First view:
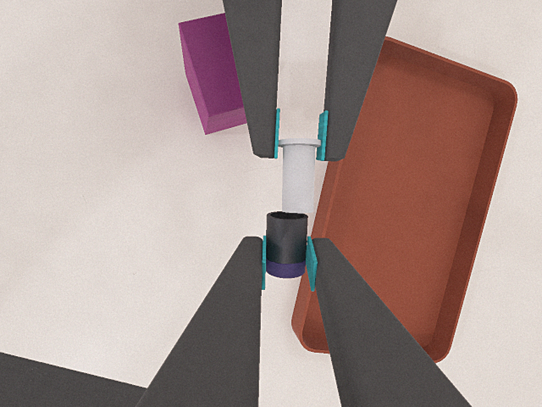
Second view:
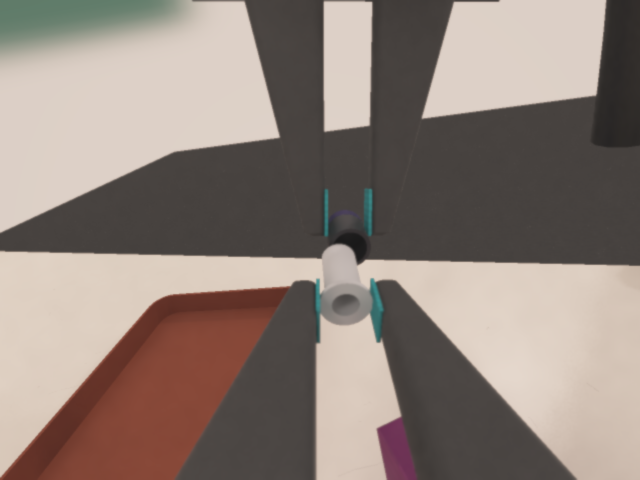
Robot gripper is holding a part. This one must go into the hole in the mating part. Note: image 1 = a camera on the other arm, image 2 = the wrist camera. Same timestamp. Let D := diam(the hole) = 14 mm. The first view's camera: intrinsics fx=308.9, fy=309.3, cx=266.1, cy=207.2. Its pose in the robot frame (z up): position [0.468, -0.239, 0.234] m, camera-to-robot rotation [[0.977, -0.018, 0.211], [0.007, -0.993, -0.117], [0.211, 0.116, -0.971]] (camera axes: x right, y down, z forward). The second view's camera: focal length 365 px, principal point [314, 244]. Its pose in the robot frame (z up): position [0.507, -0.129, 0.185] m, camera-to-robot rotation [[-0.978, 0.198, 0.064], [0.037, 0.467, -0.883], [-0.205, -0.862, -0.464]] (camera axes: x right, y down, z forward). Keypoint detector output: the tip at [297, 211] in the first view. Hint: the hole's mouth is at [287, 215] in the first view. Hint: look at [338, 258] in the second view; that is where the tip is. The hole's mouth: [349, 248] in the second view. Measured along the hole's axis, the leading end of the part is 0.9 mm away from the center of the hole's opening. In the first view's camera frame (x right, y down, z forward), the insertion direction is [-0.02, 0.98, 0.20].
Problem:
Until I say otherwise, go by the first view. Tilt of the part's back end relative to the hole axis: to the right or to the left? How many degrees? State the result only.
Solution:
left, 1°
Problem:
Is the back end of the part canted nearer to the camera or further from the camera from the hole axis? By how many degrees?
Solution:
further, 6°
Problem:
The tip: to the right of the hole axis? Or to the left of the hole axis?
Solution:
right
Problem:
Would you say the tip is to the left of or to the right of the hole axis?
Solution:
right
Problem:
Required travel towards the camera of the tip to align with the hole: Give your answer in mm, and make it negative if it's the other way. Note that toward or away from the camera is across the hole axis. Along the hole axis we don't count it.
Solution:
+4.5
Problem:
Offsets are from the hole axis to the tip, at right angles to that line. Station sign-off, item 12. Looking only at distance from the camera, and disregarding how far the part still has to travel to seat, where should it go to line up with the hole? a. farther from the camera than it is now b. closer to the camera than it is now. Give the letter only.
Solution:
b
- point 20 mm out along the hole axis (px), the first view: [289, 166]
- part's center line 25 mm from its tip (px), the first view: [298, 151]
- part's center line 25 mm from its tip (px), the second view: [344, 297]
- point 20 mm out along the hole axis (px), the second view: [356, 271]
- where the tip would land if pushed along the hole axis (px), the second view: [338, 257]
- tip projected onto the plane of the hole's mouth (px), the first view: [297, 213]
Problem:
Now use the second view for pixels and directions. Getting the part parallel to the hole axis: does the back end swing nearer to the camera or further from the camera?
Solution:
nearer
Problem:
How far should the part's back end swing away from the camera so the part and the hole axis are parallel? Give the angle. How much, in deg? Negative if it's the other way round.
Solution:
-6
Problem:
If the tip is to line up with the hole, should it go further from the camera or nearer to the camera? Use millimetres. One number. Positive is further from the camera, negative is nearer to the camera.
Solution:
-2.9
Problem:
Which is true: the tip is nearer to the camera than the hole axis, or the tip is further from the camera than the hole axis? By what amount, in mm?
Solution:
further, 2.9 mm
